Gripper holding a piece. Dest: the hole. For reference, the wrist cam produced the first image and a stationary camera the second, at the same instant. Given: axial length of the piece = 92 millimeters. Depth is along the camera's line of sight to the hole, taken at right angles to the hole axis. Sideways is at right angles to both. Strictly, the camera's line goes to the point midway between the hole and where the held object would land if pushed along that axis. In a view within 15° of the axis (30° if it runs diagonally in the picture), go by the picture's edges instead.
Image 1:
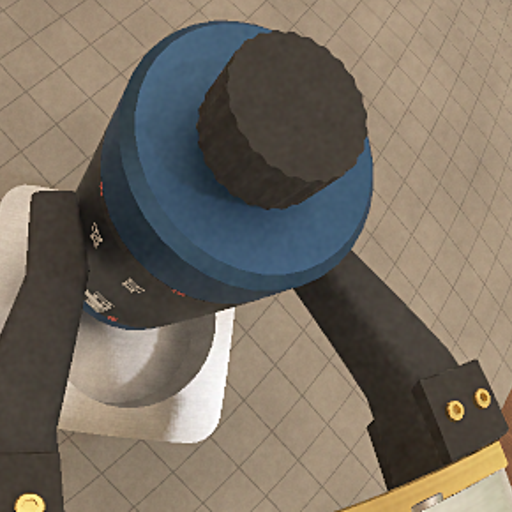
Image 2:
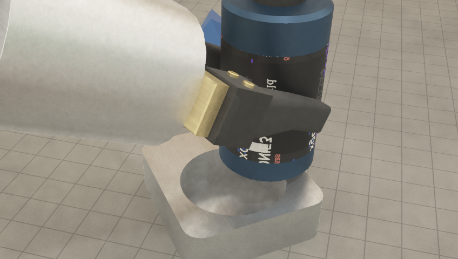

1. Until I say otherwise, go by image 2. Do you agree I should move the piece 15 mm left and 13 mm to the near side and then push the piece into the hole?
Yes. It's already straight, so go ahead.
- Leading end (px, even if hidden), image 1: (135, 250)
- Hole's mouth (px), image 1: (134, 321)
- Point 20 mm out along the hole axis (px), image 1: (155, 315)
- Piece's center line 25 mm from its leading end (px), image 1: (161, 228)
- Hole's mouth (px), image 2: (233, 178)
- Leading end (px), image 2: (265, 154)
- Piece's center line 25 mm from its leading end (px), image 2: (269, 111)
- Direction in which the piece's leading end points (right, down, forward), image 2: [-0.02, 0.83, 0.56]
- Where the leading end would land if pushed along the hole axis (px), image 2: (265, 164)
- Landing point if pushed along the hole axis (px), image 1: (130, 254)
